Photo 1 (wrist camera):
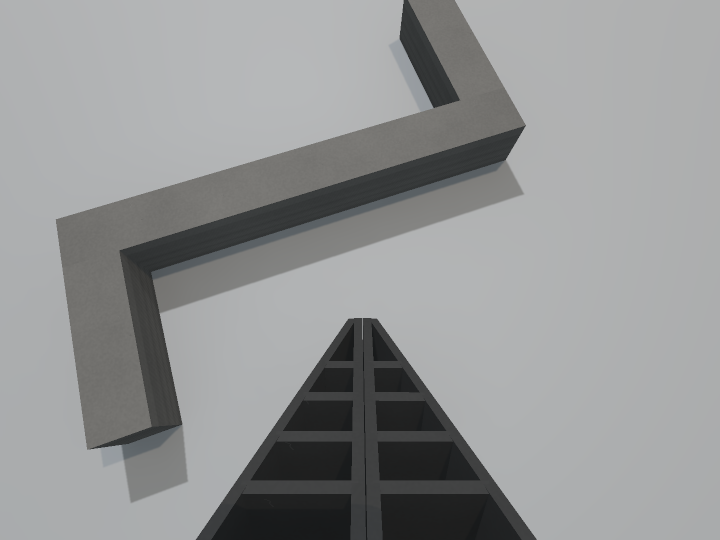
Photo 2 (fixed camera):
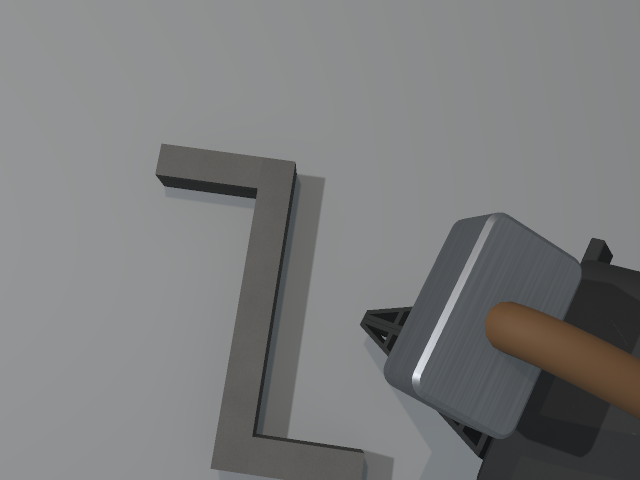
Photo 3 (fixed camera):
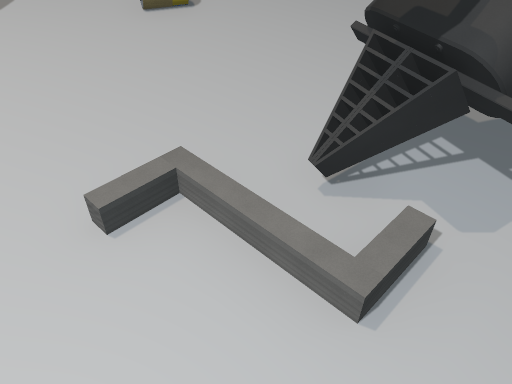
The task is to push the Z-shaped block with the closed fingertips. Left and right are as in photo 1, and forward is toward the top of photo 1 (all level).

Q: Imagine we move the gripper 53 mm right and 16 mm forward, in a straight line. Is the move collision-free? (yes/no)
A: yes

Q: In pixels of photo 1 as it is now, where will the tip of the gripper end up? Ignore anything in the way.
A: (533, 287)
